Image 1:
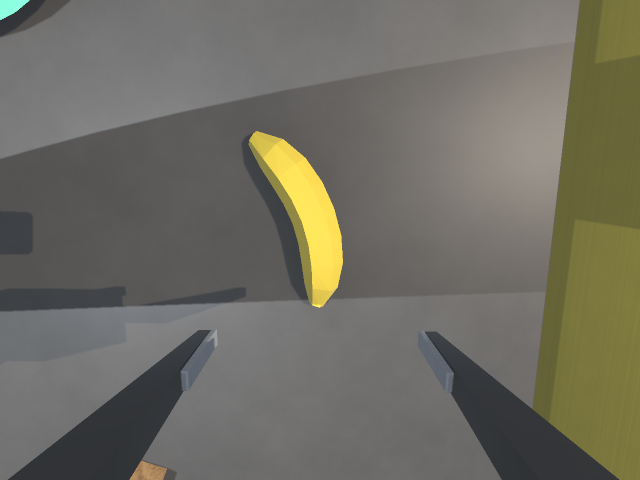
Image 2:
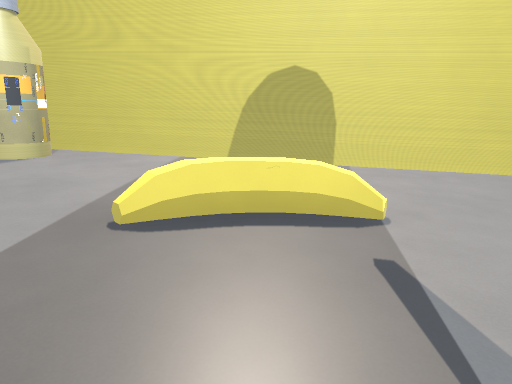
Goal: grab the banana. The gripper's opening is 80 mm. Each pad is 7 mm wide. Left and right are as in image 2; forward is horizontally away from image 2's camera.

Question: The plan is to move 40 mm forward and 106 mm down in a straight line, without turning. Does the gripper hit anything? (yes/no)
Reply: yes
